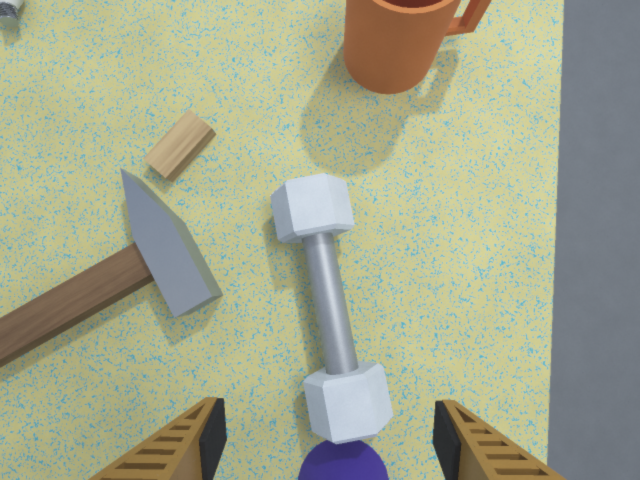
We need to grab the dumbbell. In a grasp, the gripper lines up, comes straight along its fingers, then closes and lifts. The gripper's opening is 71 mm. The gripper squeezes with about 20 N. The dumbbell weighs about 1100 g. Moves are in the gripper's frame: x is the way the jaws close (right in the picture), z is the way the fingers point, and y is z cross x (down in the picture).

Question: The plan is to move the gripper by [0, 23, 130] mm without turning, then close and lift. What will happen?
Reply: The fingers miss it, and close on air.

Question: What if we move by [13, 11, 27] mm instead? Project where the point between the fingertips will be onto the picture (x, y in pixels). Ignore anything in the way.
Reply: [360, 399]

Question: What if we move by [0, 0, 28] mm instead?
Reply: [329, 373]

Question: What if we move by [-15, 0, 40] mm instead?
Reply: [295, 357]

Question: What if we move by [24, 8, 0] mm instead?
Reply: [397, 441]

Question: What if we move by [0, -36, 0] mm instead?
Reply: [329, 322]

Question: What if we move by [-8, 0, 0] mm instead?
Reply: [307, 419]

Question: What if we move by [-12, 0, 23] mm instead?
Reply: [299, 379]

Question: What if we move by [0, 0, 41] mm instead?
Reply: [329, 356]
